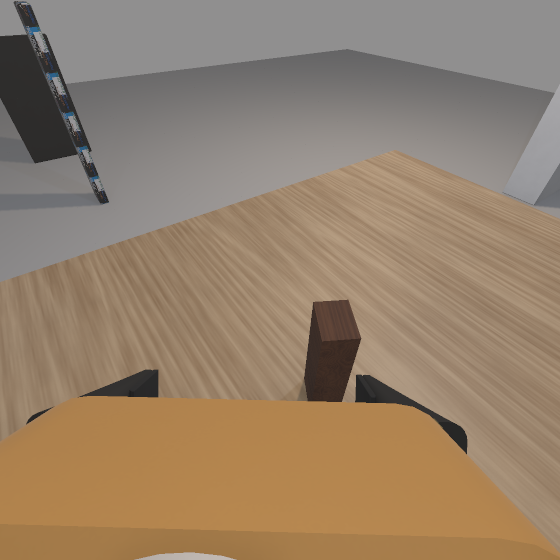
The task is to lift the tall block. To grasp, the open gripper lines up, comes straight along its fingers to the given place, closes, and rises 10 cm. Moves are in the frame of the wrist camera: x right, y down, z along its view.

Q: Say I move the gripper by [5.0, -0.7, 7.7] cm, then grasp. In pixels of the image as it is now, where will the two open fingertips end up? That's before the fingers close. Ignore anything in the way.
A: [276, 337] and [403, 340]

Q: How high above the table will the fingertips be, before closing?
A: 9.9 cm

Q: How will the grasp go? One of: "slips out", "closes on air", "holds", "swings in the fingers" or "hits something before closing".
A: holds
